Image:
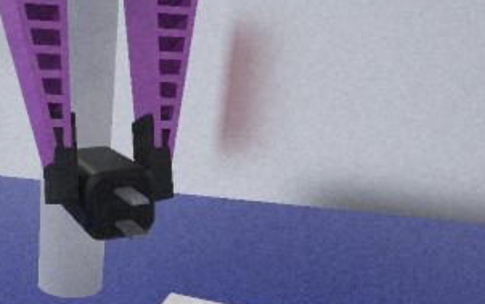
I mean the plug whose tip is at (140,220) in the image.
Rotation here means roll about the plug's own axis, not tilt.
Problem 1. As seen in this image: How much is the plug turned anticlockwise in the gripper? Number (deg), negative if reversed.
6

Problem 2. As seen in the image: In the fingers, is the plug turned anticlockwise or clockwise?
anticlockwise

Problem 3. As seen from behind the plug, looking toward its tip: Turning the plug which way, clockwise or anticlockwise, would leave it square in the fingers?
anticlockwise

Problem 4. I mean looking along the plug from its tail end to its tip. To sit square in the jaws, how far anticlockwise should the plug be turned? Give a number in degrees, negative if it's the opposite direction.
6
